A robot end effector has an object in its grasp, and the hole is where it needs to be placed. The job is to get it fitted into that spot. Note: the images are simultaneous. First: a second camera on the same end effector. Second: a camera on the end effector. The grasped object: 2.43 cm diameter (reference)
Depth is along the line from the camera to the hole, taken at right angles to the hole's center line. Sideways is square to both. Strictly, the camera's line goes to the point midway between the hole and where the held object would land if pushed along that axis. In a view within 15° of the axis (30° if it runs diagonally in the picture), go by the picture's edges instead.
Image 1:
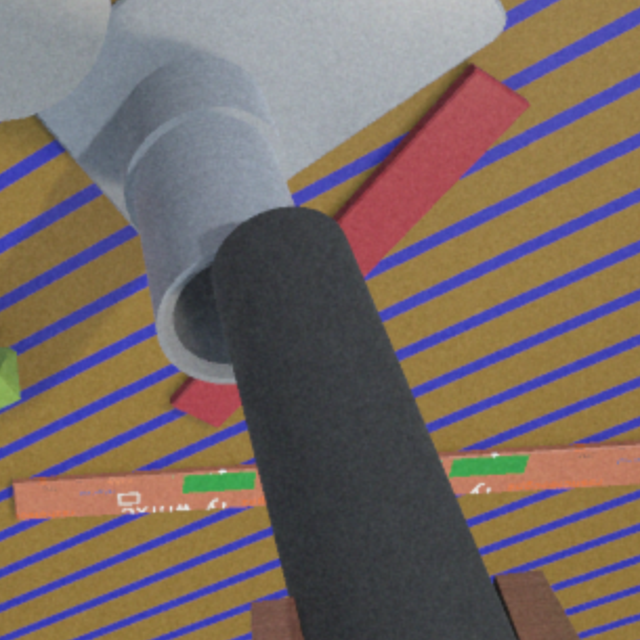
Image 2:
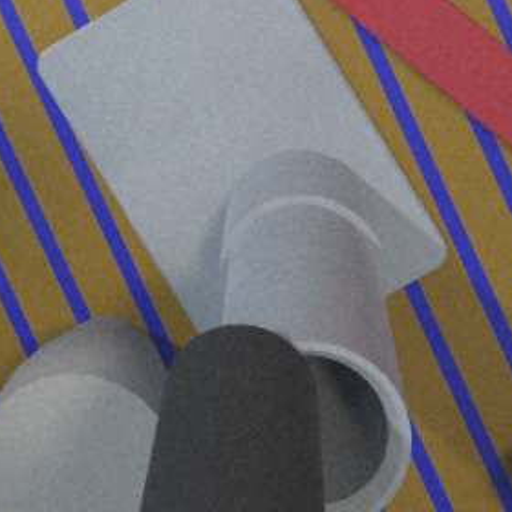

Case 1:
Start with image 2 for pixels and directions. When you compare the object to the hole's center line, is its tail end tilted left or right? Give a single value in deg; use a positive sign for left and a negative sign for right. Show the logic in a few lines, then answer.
Tip at [240, 399]
20 mm back along its center line: [234, 489]
If it were straight, that would be at [234, 489]
The difference has a component of 0.0 px right
At about 7.34 px/mm, that's 0.0 / 7.34 = 0.0 mm
Its tail end leans asin(0.0 / 20) = 0° that way
Answer: 0

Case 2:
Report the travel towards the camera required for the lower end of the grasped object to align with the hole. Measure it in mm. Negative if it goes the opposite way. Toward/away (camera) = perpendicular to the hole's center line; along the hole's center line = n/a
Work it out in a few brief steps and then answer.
Image 2: tip at [240, 399], hole at [310, 438]
Image 1: tip at [279, 266], hole at [240, 318]
Let g be the gap along the axis, d the offset away from image 2's camera, and s the offset to the right in image 2
s ≈ -11.0 mm
In image 2 it looks -5.4 mm out along the axis: 0.56 g + 0.83 d + 0.04 s = -5.4
In image 1 it looks -6.9 mm out along the axis: 0.59 g - 0.17 d + 0.79 s = -6.9
Solving: g = 1.1 mm, d = -6.7 mm
Answer: -6.7
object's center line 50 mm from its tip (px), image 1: [339, 447]
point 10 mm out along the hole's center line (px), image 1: [249, 349]
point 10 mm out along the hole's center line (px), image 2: [312, 483]
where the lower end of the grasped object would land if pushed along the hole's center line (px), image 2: [241, 395]
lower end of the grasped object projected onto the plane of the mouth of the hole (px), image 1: [278, 263]
